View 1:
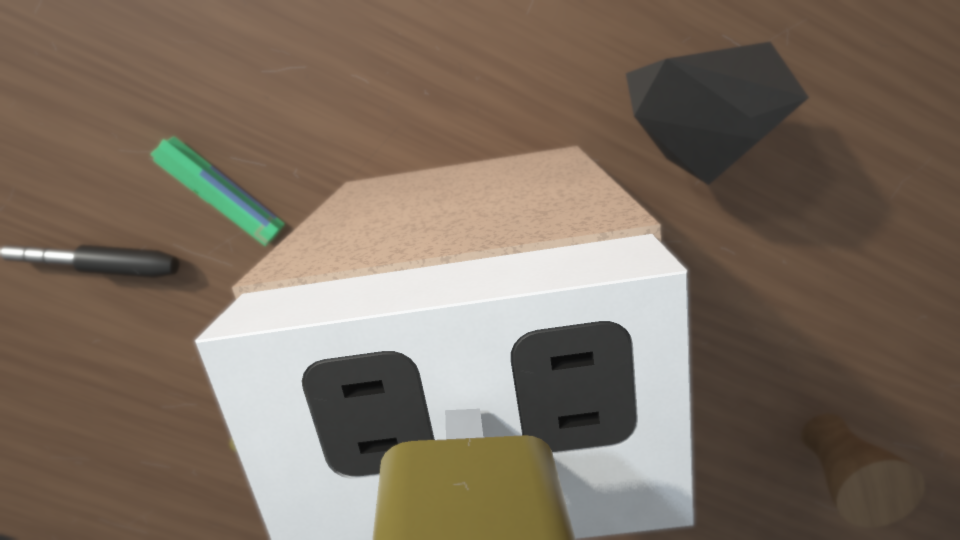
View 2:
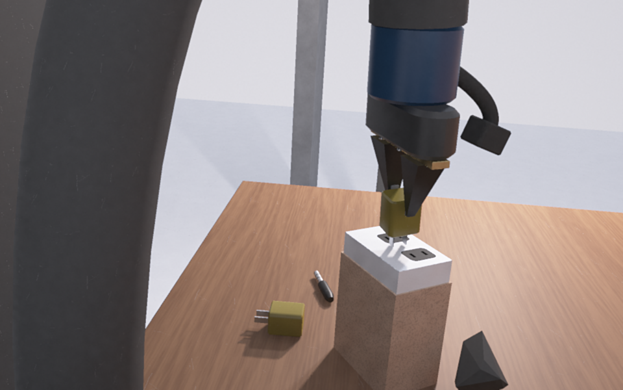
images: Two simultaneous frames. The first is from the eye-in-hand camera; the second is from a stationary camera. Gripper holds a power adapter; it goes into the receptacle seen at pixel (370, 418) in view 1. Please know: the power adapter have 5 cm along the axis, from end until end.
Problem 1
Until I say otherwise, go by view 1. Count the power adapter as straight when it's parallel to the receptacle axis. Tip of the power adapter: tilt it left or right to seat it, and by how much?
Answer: Right by 5°
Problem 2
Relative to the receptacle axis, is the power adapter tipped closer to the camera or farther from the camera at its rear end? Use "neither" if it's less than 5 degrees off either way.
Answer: neither
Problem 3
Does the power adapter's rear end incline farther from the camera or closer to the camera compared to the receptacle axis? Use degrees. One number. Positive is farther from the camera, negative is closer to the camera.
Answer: 4
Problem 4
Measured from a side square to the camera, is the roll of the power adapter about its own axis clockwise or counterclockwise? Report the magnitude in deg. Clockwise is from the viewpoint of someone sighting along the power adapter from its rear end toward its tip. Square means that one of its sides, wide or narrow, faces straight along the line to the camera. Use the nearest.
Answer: 3 degrees clockwise
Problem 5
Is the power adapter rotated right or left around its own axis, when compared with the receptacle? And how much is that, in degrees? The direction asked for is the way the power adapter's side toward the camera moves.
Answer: 9 degrees right
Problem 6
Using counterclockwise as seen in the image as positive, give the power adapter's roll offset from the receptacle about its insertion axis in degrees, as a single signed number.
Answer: -9
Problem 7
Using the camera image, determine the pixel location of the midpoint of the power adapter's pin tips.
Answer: (462, 438)
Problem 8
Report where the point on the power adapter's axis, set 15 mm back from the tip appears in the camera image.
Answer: (467, 503)
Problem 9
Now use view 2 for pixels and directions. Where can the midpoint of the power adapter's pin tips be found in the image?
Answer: (397, 244)
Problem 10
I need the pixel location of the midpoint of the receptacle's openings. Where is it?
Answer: (393, 237)
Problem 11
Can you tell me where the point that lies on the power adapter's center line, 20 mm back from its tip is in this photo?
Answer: (399, 224)
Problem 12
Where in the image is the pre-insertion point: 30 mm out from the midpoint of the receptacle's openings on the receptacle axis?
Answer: (396, 206)
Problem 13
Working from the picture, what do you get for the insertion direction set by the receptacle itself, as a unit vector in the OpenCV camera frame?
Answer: [-0.06, 0.94, 0.34]
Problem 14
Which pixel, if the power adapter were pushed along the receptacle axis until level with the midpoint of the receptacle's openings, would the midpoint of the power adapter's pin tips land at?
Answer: (397, 245)
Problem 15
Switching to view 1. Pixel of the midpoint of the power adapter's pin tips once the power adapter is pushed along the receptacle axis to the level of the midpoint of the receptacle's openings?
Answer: (463, 435)
